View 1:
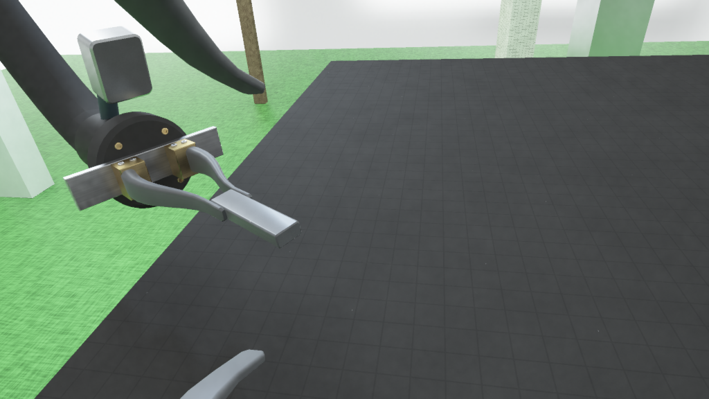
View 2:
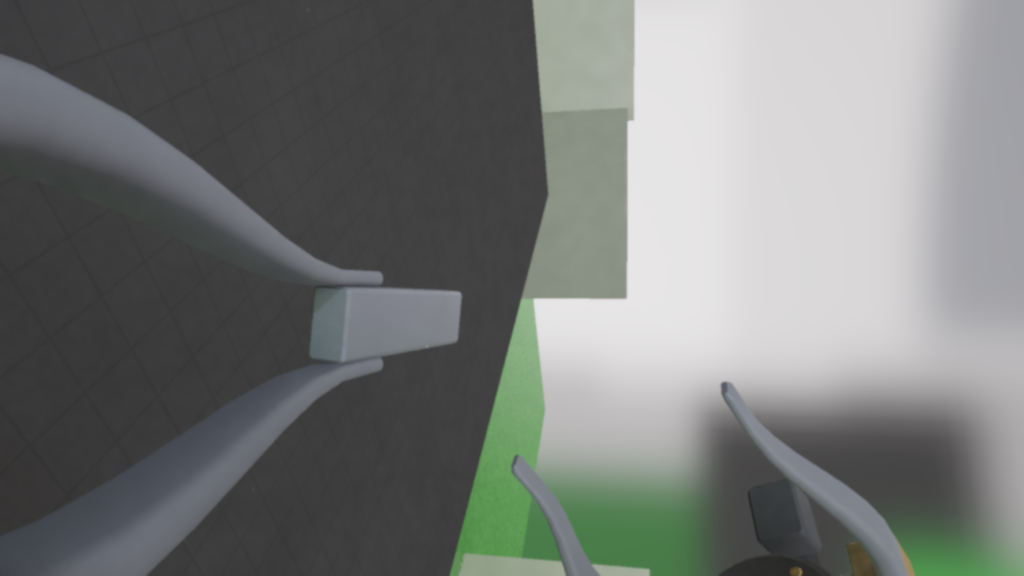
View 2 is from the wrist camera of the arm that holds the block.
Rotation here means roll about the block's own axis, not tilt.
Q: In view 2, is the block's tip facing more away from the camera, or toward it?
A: away
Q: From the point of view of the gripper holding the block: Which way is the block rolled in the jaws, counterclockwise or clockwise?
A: clockwise
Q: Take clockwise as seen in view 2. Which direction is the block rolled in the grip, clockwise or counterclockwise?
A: clockwise
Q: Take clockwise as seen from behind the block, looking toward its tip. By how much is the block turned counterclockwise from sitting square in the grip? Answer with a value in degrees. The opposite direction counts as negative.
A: -5
